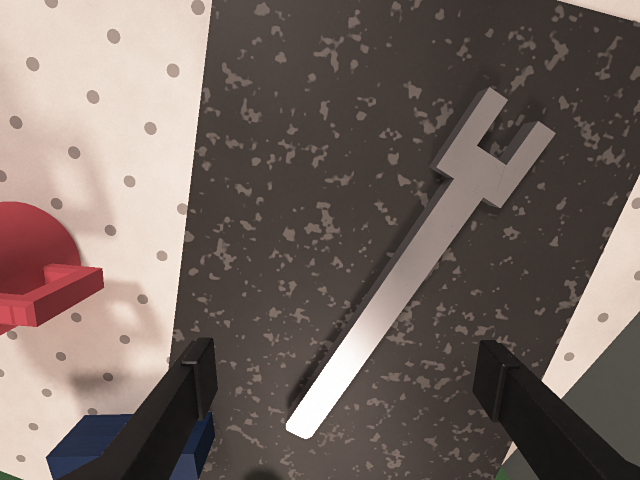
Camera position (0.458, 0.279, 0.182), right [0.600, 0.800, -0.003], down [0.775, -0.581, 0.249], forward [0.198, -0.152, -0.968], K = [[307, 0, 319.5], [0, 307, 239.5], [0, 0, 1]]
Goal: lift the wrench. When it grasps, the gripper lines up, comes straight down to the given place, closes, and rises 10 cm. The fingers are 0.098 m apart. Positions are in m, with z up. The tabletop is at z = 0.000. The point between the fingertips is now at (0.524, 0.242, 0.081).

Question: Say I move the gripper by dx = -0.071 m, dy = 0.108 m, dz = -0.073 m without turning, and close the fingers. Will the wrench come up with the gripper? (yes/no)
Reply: no
